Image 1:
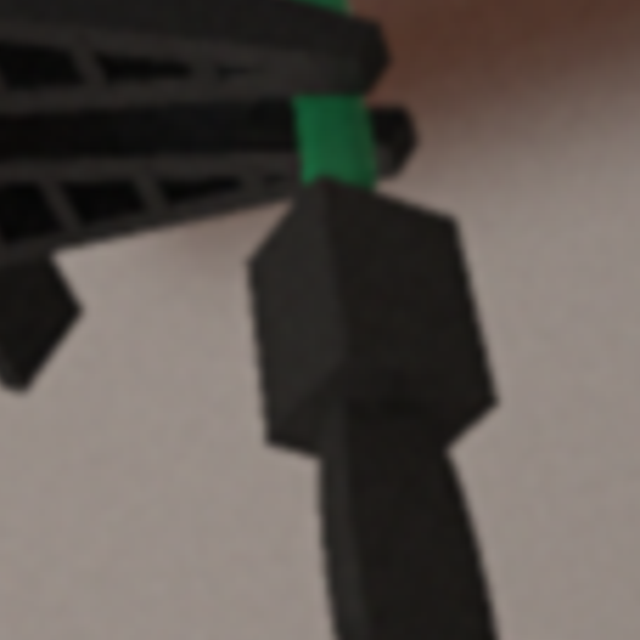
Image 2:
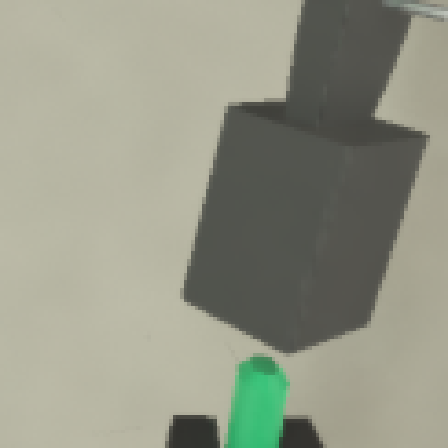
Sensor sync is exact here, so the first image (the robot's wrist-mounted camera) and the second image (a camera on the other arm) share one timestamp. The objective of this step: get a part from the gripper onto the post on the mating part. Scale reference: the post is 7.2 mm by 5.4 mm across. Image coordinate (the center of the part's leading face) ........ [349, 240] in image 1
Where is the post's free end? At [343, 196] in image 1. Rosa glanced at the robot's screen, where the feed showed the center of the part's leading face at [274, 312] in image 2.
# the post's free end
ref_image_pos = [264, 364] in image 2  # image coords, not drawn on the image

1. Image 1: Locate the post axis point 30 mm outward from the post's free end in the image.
[375, 425]

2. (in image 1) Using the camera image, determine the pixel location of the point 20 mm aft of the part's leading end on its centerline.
[377, 407]

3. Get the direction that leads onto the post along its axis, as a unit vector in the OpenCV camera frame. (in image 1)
[0.06, -0.74, 0.67]

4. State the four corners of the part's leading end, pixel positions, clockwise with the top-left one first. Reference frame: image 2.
[176, 298], [262, 274], [371, 326], [288, 358]

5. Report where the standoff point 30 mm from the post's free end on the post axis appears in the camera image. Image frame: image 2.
[309, 99]

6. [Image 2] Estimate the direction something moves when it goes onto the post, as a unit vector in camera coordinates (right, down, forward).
[-0.05, 0.93, 0.36]

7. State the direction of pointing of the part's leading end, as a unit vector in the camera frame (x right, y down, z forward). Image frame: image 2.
[-0.15, 0.92, 0.35]

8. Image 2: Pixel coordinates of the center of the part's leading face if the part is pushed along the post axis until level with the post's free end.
[265, 364]

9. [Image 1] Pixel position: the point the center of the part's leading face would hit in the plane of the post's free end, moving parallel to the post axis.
[343, 197]

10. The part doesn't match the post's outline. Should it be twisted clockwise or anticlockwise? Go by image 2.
anticlockwise

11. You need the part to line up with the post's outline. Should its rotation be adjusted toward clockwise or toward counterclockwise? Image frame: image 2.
It should be adjusted toward counterclockwise.

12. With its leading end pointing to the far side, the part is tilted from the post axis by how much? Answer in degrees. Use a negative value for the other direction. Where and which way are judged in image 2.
-2

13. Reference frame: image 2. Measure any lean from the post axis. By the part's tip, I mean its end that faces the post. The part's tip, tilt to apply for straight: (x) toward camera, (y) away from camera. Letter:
y

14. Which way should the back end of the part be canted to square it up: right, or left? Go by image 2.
It should be canted left.

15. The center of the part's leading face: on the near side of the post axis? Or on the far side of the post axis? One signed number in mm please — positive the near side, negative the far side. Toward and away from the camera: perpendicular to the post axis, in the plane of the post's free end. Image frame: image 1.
0
